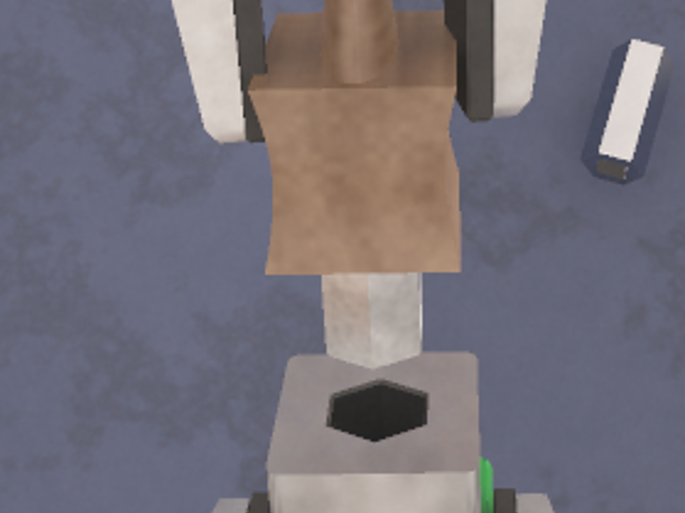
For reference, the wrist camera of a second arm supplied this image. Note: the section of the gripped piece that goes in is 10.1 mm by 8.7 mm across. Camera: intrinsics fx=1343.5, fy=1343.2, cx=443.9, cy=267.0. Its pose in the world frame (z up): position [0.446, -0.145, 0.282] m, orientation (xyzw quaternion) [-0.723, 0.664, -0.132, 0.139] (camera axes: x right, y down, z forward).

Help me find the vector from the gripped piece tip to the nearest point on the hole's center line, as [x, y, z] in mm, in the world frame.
[2.3, 0.5, -2.0]
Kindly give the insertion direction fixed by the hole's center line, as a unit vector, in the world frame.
[-0.65, -0.08, -0.76]
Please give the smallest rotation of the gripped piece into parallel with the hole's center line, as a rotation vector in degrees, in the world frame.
[0, 0, 0]
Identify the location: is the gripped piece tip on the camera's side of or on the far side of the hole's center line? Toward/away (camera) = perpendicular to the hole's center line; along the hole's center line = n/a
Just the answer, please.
camera's side
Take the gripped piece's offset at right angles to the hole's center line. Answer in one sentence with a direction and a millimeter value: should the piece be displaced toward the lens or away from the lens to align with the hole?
It should be displaced 3.1 mm away from the lens.
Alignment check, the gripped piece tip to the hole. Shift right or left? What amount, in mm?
left, 0.1 mm
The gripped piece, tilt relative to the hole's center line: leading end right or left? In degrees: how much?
0.0°
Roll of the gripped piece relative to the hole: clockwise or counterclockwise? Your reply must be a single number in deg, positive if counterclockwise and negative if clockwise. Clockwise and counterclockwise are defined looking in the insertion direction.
0.0
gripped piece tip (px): (375, 342)
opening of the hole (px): (377, 409)
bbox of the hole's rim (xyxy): [330, 382, 424, 437]
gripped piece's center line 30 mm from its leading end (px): (359, 34)
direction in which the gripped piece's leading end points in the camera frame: [0.02, 0.89, 0.46]
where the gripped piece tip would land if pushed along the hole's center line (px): (379, 426)
